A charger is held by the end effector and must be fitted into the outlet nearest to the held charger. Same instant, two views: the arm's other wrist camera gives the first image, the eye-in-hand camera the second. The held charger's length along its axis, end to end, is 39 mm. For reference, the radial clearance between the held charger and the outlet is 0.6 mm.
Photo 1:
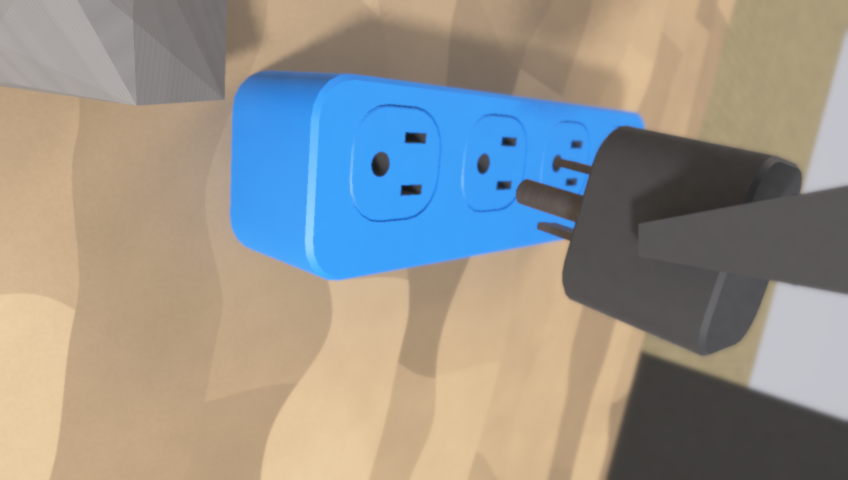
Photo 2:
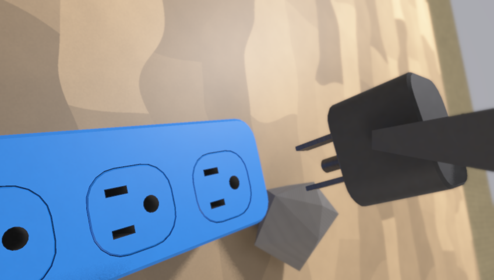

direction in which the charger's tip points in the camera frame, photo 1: [-0.70, -0.30, 0.65]
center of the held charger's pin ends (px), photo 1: (539, 192)
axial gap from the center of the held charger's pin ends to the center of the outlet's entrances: 41.6 mm
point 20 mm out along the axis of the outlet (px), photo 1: (463, 175)
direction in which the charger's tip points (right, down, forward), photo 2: [-0.69, 0.30, 0.65]
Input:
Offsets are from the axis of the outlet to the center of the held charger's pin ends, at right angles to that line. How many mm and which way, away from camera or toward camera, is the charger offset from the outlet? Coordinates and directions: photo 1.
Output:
3.2 mm toward the camera.
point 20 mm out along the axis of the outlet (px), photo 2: (260, 178)
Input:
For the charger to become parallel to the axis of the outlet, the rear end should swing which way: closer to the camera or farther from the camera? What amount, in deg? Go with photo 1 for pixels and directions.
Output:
farther, 1°
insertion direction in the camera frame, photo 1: [-0.73, -0.21, 0.66]
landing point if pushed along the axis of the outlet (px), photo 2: (229, 183)
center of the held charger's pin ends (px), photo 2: (314, 167)
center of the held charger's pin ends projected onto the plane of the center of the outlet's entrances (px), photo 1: (388, 165)
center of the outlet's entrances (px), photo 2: (224, 185)
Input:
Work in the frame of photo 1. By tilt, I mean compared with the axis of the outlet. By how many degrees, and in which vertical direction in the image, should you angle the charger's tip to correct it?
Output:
6° down
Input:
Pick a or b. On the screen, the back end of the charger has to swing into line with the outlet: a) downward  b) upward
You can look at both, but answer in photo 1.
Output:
b
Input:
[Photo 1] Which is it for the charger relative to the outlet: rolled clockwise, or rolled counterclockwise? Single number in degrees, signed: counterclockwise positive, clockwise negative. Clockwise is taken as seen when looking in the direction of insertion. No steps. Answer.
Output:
-5
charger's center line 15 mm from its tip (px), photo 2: (355, 154)
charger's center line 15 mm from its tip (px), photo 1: (609, 214)
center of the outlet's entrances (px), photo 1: (398, 164)
